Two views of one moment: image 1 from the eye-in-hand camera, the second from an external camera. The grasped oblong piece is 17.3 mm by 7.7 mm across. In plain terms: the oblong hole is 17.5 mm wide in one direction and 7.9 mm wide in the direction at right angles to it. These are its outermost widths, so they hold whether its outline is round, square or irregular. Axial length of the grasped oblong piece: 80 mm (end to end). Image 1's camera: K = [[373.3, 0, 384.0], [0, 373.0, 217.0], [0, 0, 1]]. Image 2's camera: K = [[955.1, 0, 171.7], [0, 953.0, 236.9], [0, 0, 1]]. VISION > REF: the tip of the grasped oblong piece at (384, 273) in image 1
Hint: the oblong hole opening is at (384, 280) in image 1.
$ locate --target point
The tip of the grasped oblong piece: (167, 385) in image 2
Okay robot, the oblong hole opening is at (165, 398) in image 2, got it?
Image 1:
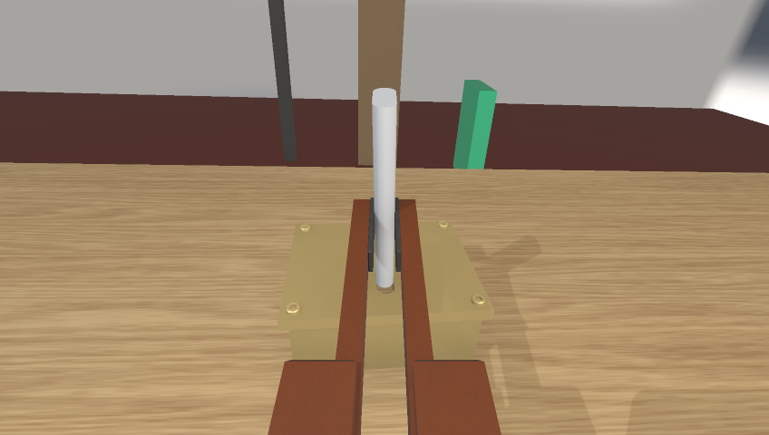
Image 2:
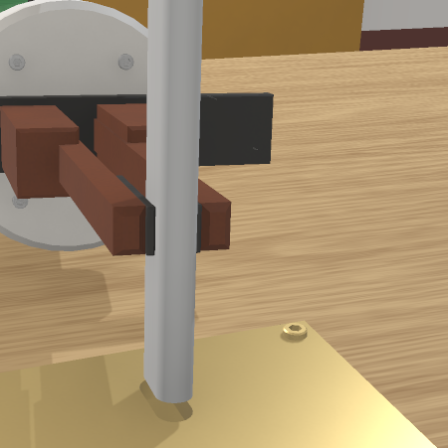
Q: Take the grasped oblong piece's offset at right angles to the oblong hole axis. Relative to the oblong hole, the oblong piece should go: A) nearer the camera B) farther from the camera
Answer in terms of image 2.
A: B
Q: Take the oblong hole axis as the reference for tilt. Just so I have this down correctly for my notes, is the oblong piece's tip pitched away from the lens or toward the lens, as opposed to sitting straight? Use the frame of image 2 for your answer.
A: Toward
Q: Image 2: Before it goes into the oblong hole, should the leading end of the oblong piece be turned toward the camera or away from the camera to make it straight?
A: away
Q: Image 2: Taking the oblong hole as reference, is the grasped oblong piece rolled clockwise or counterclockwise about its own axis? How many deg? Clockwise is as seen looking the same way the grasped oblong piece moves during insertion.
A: clockwise, 6°
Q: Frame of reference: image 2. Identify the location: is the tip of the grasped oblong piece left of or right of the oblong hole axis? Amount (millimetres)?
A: right, 0.3 mm
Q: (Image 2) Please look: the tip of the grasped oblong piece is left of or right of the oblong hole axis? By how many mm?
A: right, 0.3 mm
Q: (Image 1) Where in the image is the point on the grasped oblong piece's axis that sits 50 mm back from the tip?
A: (384, 177)
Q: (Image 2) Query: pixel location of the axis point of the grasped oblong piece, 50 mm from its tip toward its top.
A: (172, 148)
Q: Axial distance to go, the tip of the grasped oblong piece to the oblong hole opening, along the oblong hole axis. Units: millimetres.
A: 3.8 mm
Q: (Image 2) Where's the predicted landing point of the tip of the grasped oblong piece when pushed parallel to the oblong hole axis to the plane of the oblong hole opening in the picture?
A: (167, 400)
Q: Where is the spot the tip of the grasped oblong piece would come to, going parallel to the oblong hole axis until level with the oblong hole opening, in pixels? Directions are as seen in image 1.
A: (384, 279)
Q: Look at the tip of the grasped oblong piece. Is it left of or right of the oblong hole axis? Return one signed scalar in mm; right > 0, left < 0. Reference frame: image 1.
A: -0.2
